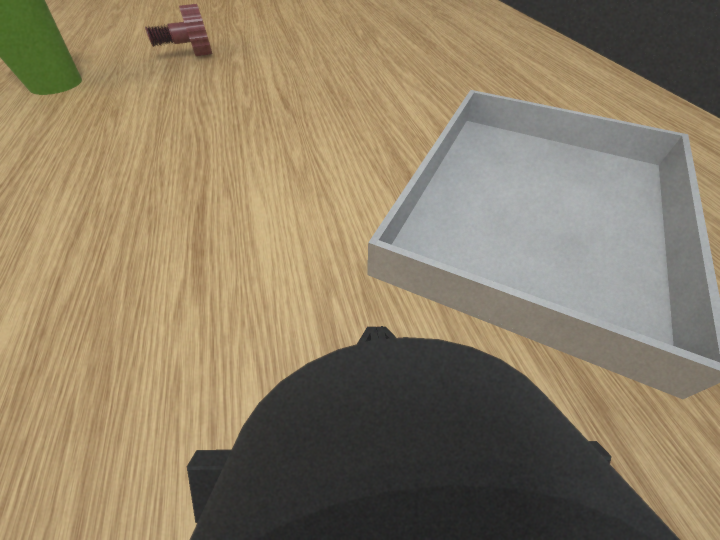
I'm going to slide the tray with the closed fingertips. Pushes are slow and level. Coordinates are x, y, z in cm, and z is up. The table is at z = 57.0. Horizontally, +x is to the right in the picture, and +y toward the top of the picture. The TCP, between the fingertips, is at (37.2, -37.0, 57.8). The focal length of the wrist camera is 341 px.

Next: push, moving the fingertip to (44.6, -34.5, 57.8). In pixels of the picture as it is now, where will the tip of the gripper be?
(512, 291)

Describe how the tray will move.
It slides, and turns counterclockwise by about 10° (seen from above).
